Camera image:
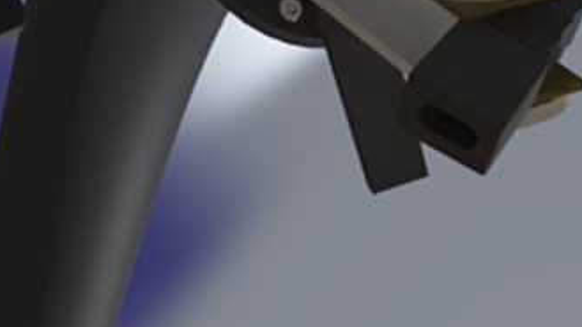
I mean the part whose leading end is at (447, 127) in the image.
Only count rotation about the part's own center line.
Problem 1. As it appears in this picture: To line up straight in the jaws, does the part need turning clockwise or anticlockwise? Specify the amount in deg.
30.7° anticlockwise
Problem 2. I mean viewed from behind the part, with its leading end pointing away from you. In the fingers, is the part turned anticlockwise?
Yes
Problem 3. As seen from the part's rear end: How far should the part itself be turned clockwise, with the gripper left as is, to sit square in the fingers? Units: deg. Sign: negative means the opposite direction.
30.7
